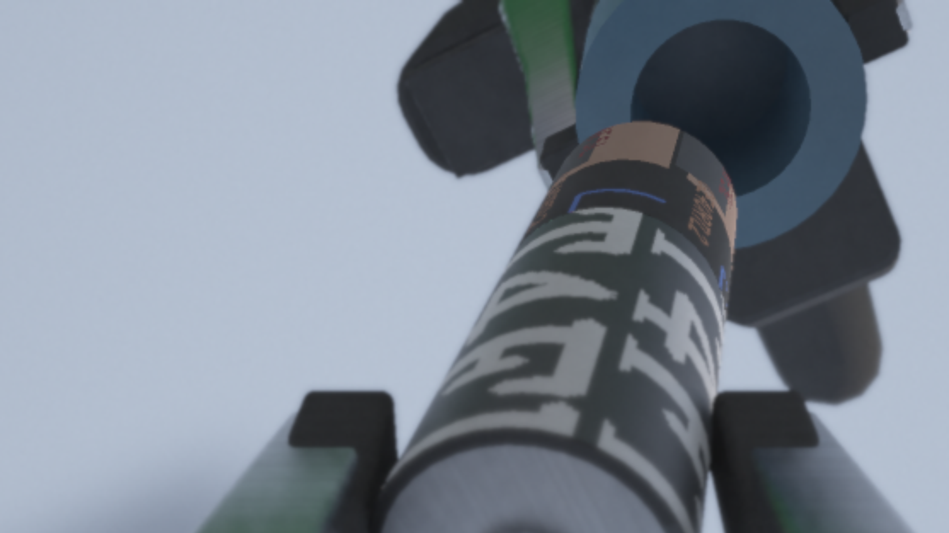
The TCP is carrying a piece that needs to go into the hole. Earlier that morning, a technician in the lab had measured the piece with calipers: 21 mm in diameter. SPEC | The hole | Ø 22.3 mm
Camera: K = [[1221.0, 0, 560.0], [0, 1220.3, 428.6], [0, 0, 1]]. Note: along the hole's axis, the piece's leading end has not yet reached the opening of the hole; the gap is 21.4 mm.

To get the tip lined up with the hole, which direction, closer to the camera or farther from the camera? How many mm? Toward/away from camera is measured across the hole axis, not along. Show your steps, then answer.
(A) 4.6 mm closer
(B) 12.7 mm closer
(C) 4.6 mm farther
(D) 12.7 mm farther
Tip at [642, 214], hole at [720, 112]
Gap along the axis ≈ 21.4 mm
Pushed straight in, it lands at [641, 160]
Its miss has a component of 35.9 px farther from the camera
Scale that way ≈ 7.86 px/mm
Offset = 35.9 / 7.86 = 4.6 mm
So: A

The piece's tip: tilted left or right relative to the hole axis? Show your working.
Tip at [642, 214]
50 mm back along its center line: [574, 425]
If it were straight, that would be at [644, 426]
The difference has a component of 69.0 px left
At about 13.1 px/mm, that's 69.0 / 13.1 = 5.3 mm
Its back end leans asin(5.3 / 50) = 6° that way, so its tip points right
So: right

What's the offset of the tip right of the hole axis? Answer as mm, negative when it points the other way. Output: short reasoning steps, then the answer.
Tip at [642, 214], hole at [720, 112]
Gap along the axis ≈ 21.4 mm
Pushed straight in, it lands at [641, 160]
Its miss has a component of 83.5 px left
Scale that way ≈ 8.01 px/mm
Offset = 83.5 / 8.01 = 10.4 mm
So: -10.4

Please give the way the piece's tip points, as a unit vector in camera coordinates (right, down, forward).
[0.16, -0.48, 0.86]
